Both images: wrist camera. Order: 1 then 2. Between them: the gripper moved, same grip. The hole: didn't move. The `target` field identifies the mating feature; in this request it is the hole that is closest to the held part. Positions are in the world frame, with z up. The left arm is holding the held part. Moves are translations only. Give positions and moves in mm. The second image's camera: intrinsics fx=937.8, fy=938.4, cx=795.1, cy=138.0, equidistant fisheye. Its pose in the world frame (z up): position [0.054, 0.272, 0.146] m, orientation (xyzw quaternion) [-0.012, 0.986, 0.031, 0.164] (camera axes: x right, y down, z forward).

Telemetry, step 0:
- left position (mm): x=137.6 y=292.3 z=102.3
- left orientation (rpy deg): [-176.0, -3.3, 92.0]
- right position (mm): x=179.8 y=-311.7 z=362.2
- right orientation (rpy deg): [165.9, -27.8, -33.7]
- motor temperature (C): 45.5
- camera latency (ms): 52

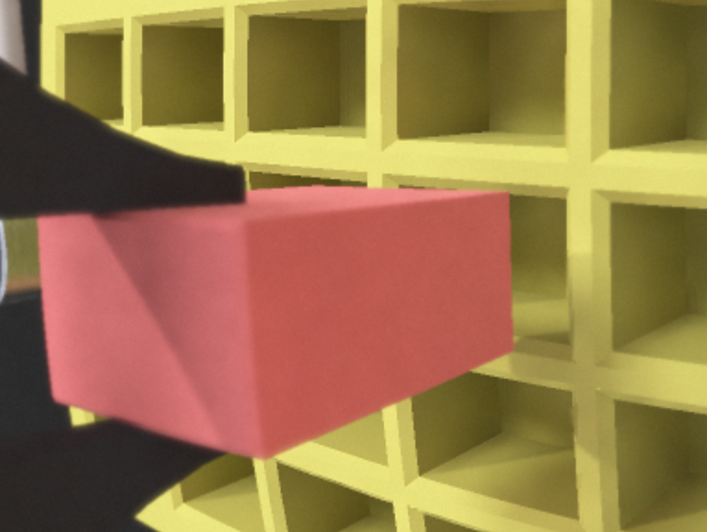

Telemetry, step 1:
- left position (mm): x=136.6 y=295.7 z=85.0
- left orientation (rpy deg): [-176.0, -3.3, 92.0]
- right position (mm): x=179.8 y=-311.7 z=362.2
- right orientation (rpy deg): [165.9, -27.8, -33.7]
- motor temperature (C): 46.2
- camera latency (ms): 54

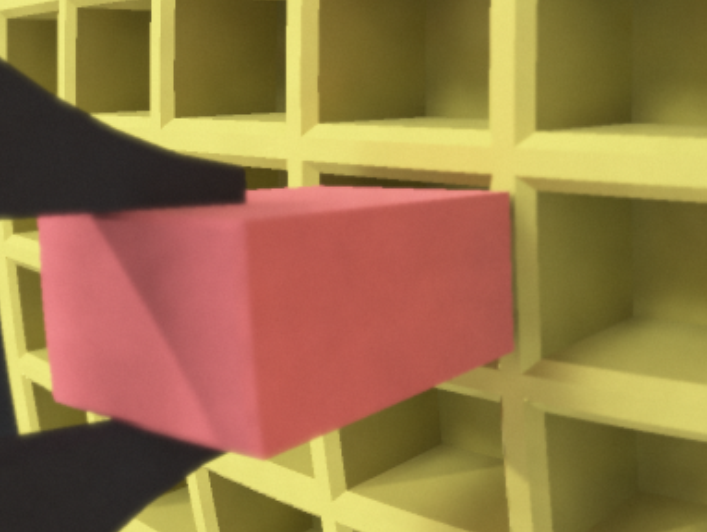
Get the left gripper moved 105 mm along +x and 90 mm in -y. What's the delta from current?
x=105.0 y=-90.0 z=0.0
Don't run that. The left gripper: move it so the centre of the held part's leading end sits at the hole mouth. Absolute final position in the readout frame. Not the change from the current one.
x=143.2 y=296.2 z=82.1
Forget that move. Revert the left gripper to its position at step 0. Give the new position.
x=137.6 y=292.3 z=102.3
